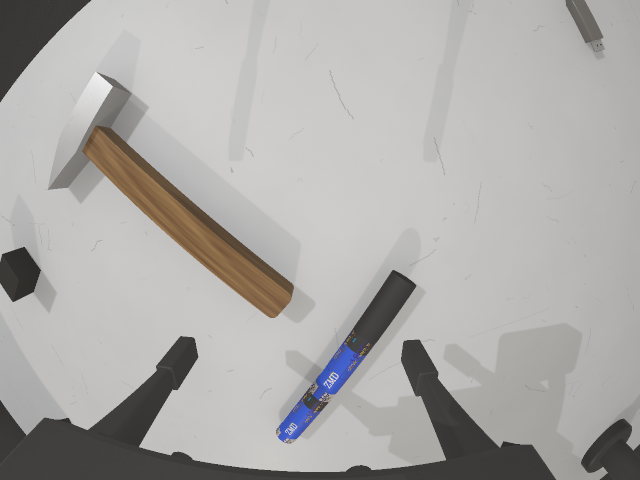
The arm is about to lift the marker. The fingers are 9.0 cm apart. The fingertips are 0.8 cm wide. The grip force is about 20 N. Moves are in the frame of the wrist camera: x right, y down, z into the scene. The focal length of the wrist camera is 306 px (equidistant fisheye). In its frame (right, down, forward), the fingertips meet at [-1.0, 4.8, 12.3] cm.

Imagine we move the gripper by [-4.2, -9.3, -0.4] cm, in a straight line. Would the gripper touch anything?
No.

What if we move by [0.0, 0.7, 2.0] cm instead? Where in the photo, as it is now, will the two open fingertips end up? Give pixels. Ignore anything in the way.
[212, 347] and [390, 349]

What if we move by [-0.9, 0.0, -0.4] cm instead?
[175, 348] and [382, 355]

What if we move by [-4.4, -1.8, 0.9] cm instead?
[126, 299] and [300, 308]

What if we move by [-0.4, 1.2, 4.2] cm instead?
[219, 342] and [375, 345]

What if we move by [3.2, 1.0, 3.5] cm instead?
[277, 347] and [437, 342]
